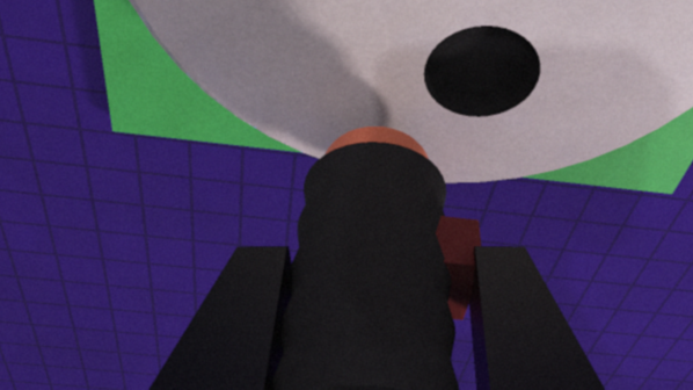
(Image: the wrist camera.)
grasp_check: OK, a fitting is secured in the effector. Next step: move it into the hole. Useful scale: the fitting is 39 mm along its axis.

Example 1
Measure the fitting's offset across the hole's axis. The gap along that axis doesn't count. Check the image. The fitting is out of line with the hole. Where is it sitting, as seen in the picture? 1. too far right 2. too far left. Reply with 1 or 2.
2
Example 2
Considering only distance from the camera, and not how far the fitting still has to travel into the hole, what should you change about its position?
Move it closer to the camera
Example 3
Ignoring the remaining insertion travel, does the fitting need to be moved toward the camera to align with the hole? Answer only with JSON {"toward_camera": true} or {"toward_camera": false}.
{"toward_camera": true}
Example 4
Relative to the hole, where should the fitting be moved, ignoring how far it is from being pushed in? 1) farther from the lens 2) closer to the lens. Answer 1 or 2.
2
